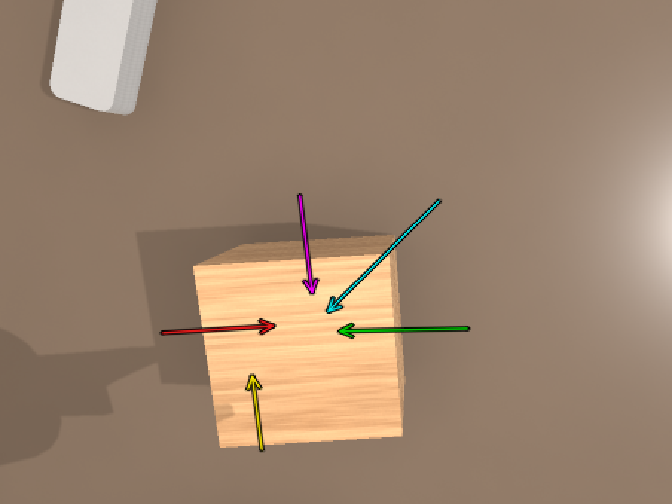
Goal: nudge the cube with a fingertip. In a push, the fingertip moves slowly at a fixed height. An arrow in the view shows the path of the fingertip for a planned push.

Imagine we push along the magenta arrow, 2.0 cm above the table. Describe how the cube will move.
It slides along with almost no turn.
